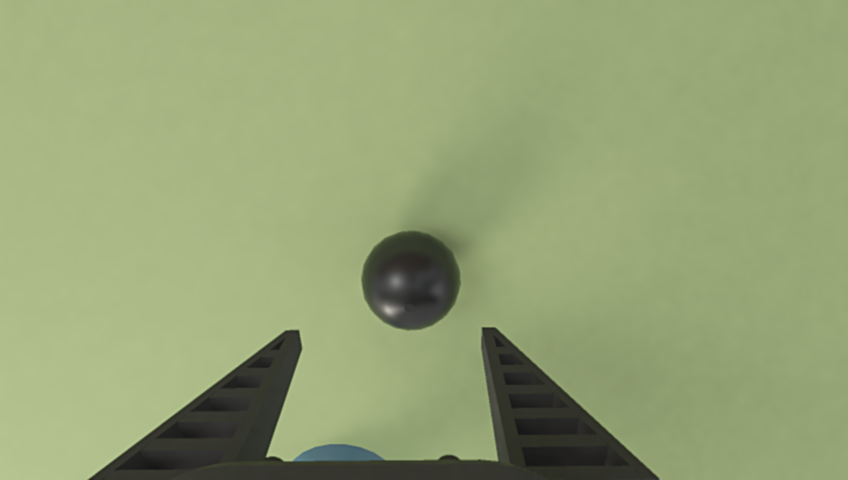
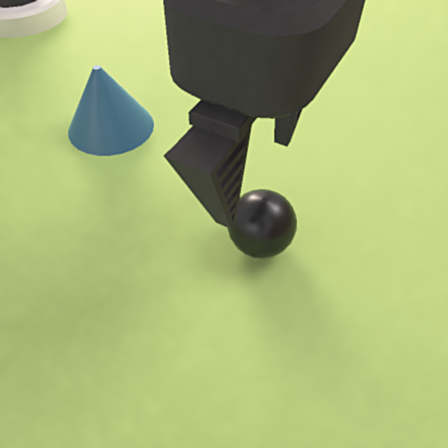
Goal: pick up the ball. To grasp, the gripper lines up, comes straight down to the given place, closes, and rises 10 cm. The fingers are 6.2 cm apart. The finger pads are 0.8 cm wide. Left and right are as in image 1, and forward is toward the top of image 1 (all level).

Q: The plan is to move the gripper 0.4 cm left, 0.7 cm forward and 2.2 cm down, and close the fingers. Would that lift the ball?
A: Yes

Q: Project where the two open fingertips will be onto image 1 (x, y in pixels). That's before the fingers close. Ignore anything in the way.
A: [303, 289] and [466, 286]
